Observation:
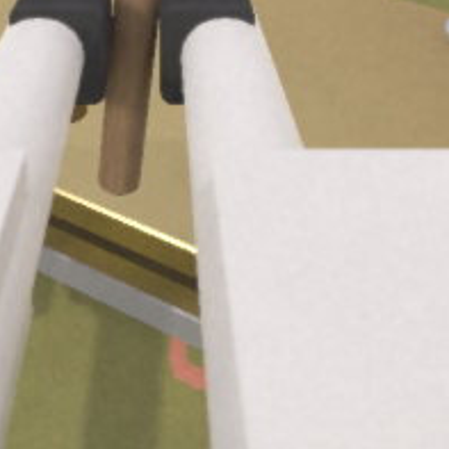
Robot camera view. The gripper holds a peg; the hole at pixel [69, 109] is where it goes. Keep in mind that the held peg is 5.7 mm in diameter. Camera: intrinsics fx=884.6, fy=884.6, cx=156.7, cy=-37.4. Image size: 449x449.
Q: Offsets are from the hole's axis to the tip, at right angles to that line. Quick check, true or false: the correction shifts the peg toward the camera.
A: False
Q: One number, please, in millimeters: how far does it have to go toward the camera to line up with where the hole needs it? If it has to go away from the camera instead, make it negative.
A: -24.9 mm
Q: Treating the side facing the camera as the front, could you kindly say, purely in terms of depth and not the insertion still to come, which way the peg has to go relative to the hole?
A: Toward the back
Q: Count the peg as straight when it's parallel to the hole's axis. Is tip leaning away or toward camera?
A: toward
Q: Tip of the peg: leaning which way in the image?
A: Left
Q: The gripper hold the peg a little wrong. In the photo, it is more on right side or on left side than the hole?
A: Right side
